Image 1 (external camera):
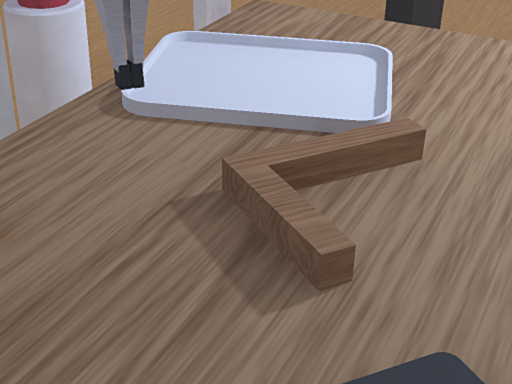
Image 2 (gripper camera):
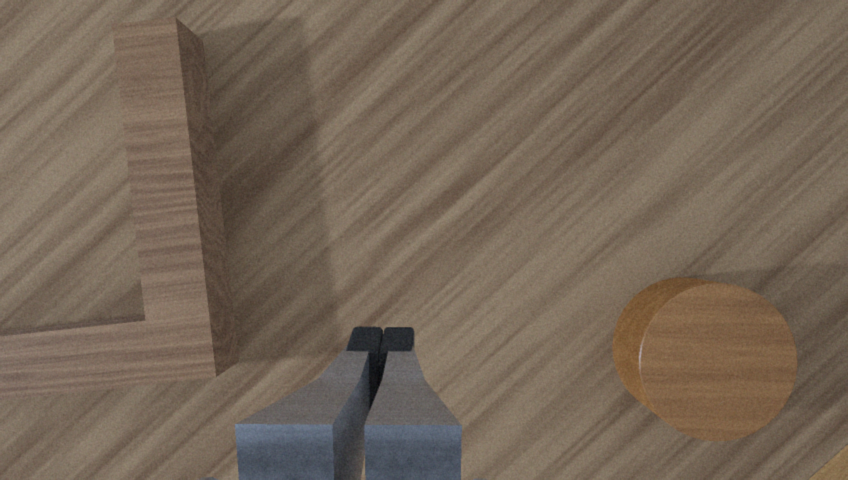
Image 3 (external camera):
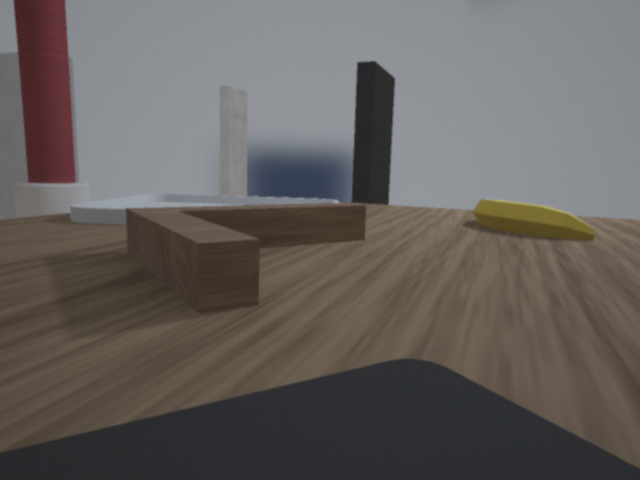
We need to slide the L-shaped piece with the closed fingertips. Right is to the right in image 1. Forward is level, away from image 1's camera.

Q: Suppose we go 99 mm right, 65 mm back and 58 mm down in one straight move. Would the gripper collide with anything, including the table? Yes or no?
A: No
